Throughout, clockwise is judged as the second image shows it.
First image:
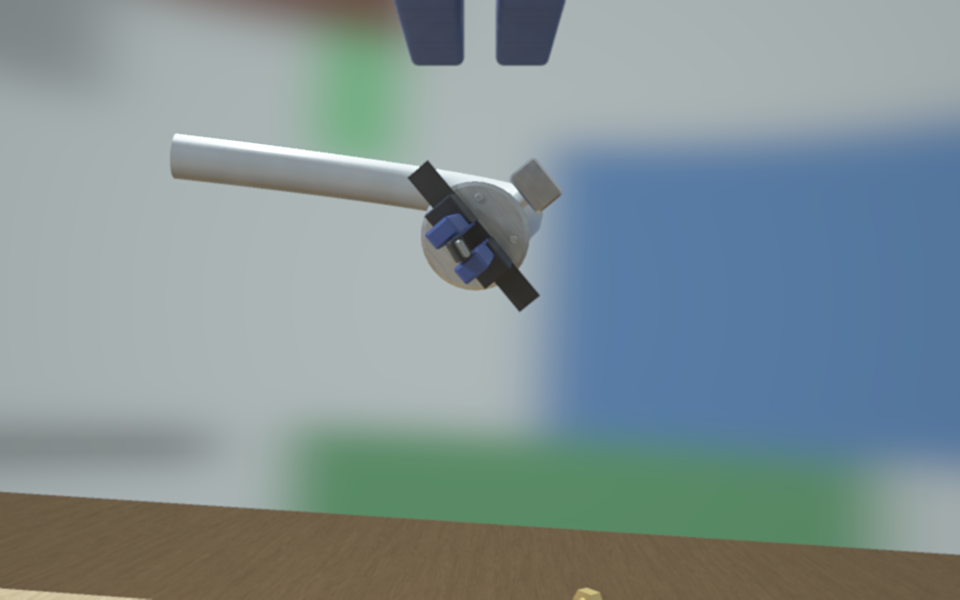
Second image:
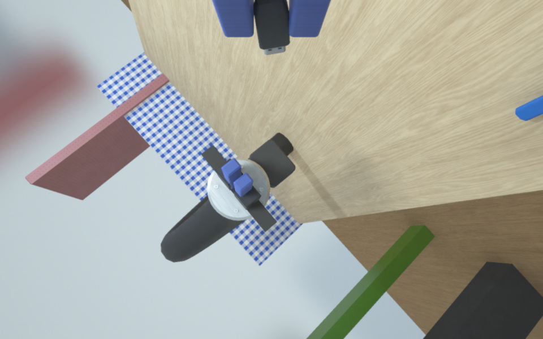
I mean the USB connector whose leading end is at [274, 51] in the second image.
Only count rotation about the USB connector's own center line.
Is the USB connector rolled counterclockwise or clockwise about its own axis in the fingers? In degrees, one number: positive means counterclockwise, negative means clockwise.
9
